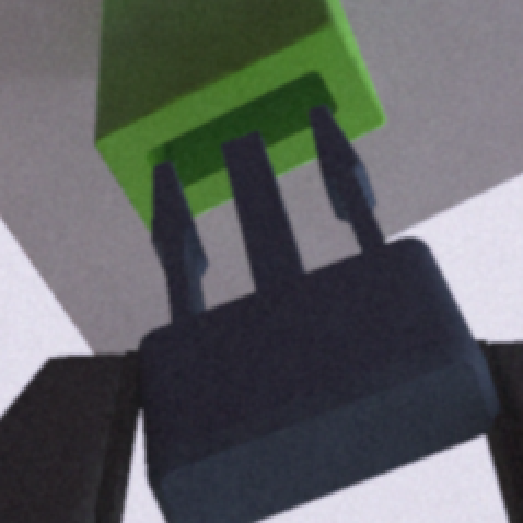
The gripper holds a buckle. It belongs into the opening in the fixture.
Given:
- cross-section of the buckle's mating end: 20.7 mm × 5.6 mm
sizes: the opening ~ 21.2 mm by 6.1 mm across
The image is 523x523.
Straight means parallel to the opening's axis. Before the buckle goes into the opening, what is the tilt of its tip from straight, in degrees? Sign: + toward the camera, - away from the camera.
-2°

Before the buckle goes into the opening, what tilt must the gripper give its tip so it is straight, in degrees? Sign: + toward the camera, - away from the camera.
+2°

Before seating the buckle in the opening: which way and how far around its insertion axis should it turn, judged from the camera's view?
counterclockwise 8°

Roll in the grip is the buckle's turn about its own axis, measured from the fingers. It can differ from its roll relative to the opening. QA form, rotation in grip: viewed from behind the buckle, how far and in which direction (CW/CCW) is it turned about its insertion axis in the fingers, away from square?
17° CCW

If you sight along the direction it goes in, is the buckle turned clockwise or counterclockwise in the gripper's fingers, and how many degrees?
Counterclockwise, 17 degrees

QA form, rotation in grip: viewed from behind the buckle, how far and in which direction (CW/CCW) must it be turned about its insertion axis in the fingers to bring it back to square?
17° CW

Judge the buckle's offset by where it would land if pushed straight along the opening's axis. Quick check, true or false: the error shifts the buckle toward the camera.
True

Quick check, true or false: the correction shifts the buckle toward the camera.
False

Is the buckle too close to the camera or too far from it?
Too close

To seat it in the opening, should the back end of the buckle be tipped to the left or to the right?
left
